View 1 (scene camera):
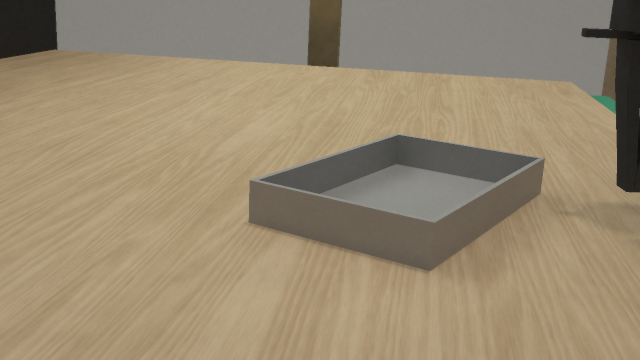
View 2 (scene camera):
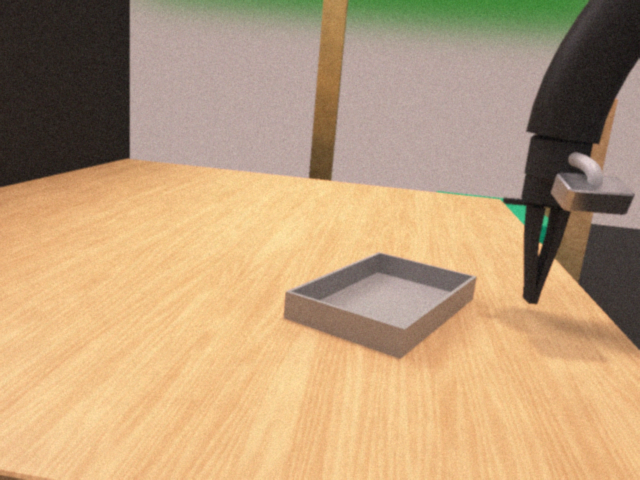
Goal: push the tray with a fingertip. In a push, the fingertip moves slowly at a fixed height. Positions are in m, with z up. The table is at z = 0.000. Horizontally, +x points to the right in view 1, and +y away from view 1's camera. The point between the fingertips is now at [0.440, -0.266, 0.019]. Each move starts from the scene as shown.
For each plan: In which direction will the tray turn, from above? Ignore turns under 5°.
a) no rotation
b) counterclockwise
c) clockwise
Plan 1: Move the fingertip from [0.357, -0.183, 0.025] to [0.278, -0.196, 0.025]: b
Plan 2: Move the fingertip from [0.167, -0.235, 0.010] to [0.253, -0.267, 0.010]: a
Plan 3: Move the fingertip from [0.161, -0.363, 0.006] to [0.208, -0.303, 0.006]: c
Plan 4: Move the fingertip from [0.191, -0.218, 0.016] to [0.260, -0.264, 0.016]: a
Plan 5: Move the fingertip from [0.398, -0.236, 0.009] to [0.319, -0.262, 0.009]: b
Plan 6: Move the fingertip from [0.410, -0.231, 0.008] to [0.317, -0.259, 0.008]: b
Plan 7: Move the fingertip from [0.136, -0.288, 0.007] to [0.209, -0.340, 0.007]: b
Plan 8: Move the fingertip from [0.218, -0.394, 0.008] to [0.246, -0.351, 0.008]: a
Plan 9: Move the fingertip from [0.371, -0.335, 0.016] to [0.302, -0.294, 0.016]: a
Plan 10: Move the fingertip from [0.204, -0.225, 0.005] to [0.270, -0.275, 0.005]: a
